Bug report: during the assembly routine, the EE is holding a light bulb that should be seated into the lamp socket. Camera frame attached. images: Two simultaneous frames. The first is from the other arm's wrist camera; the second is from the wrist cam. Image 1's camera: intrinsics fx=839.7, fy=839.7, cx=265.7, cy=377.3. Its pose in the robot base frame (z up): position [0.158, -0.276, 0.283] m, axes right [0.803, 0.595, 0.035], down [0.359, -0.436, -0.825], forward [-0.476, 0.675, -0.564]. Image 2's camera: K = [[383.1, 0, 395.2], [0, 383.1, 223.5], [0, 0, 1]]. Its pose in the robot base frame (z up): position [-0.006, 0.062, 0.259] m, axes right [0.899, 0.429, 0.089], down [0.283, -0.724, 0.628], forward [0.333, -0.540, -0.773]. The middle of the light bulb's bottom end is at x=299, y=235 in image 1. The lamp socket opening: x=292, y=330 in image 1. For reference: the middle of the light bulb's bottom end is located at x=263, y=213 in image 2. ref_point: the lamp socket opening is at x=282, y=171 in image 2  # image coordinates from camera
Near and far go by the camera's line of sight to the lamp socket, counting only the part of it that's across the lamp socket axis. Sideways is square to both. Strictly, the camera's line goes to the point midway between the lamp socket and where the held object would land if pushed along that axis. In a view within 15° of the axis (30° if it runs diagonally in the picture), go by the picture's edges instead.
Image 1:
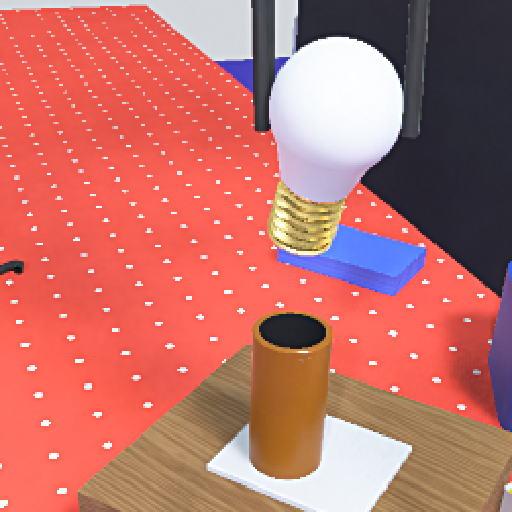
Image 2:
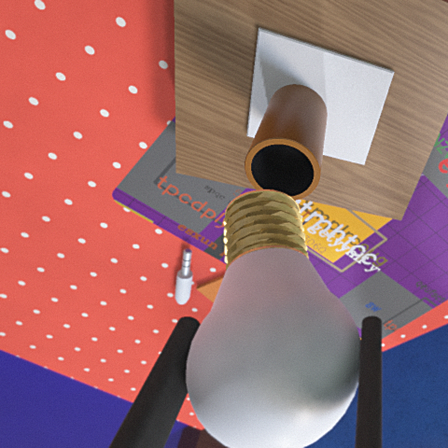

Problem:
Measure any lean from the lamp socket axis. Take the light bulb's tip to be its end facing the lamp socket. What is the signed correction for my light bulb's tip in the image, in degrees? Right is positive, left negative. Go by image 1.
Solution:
10°

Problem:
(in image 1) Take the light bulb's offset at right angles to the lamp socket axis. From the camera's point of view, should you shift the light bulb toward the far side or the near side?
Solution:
The near side

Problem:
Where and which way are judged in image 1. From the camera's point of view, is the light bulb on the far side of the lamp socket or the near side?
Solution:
The far side

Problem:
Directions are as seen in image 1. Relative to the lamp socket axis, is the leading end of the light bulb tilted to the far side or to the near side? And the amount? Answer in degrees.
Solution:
13 degrees to the far side
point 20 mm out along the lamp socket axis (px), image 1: x=295, y=286
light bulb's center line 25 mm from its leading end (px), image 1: x=315, y=181
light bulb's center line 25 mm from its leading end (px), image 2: x=269, y=271
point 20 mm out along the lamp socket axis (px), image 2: x=276, y=197
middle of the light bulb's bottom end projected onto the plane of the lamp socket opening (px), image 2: x=278, y=159
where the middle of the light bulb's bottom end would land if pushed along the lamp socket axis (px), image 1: x=293, y=322
